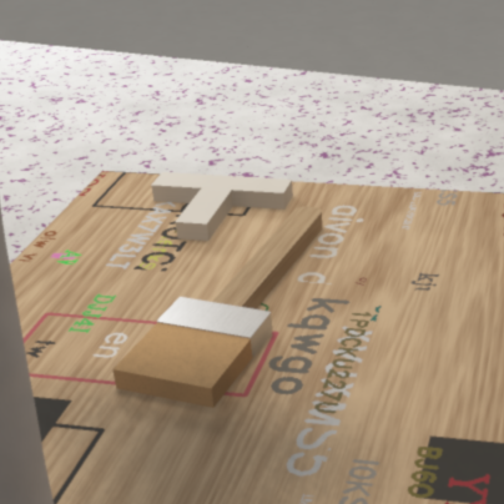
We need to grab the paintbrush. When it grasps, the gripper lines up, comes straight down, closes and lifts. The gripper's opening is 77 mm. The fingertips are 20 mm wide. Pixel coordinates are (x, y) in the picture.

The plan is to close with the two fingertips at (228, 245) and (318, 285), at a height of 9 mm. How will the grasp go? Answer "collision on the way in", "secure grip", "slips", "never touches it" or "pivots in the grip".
secure grip
